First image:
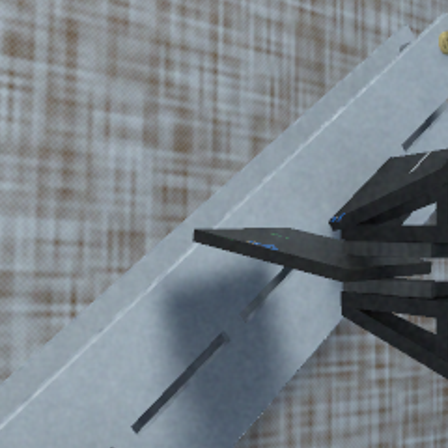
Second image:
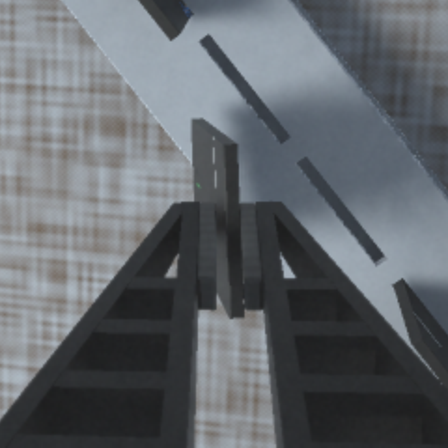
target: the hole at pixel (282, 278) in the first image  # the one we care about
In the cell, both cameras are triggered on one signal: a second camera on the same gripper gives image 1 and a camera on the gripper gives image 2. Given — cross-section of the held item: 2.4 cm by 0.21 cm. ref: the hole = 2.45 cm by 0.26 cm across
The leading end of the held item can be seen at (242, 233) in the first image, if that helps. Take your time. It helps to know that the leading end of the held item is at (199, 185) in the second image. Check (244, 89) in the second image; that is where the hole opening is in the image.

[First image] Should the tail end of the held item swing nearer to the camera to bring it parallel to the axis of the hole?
Yes
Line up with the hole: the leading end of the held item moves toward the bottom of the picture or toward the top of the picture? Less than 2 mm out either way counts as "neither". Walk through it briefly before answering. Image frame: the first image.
Leading end at (242, 233), hole at (282, 278)
Gap along the axis ≈ 8.3 mm
Pushed straight in, it lands at (214, 236)
Its miss has a component of 45.6 px toward the top of the picture
Scale that way ≈ 5.32 px/mm
Offset = 45.6 / 5.32 = 8.6 mm
=> Down
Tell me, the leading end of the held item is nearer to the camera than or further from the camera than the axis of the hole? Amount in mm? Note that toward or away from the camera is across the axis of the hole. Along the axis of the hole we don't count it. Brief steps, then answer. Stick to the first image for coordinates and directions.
The first image: leading end at (242, 233), hole at (282, 278)
The second image: leading end at (199, 185), hole at (244, 89)
Let g be the gap along the axis, d the offset away from the first image's camera, and s the offset downward in the first image
s ≈ -8.6 mm
In the first image it looks -6.7 mm out along the axis: 0.64 g + 0.77 d + 0.03 s = -6.7
In the second image it looks 18.0 mm out along the axis: 0.26 g - 0.95 d - 0.16 s = 18.0
Solving: g = 8.3 mm, d = -15.2 mm
=> Nearer, 15.2 mm
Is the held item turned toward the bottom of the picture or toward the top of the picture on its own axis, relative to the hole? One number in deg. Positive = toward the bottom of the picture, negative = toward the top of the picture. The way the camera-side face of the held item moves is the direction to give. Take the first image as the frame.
-36
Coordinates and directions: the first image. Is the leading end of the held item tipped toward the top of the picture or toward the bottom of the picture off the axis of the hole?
Up
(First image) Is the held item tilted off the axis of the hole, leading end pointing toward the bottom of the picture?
No
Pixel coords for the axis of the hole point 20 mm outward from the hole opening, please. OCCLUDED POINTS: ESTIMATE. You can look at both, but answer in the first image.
(353, 275)
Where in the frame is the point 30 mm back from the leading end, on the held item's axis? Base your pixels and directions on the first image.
(381, 269)
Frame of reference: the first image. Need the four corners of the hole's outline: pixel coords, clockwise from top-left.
(315, 234), (321, 245), (246, 324), (239, 314)
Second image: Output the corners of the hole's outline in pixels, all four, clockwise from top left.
(198, 41), (208, 33), (291, 137), (280, 145)
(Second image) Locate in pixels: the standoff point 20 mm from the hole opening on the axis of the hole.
(240, 121)
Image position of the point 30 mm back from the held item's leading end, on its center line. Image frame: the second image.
(231, 227)
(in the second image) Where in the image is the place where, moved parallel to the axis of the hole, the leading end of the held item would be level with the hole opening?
(202, 169)
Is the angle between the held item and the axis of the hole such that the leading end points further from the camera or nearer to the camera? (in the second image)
Further
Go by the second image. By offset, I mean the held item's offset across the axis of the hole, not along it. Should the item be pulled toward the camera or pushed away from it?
pulled
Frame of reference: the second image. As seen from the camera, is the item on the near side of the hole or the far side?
far
